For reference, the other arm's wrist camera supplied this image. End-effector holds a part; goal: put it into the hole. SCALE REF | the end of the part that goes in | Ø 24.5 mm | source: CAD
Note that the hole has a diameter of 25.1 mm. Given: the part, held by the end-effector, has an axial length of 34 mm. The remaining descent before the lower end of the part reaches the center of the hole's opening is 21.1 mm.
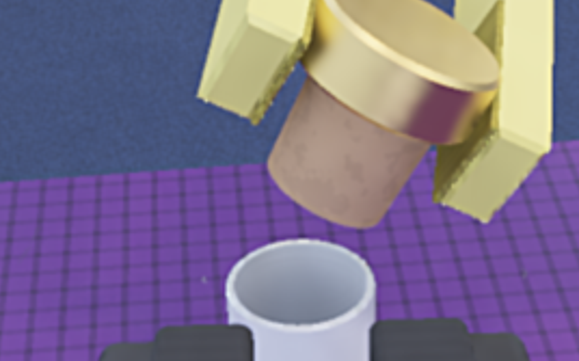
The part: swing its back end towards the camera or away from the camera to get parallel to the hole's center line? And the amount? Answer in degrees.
6° towards
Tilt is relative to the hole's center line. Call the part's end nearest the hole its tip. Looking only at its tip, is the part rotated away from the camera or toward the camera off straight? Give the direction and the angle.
Toward the camera, 6°
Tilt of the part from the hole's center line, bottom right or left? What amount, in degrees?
28° left
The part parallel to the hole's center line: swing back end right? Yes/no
No
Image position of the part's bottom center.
(325, 188)
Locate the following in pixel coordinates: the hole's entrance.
(300, 282)
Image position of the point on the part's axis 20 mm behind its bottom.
(377, 95)
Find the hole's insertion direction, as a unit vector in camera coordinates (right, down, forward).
[0.04, 0.81, 0.59]
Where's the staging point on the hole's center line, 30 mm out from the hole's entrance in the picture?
(295, 147)
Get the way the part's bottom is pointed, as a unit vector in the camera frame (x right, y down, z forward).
[-0.44, 0.78, 0.45]
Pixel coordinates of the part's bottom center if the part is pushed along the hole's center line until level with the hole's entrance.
(327, 281)
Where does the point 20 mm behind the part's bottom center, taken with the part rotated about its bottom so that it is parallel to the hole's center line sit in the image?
(323, 91)
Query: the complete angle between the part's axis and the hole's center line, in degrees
29
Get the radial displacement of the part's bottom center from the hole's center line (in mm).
5
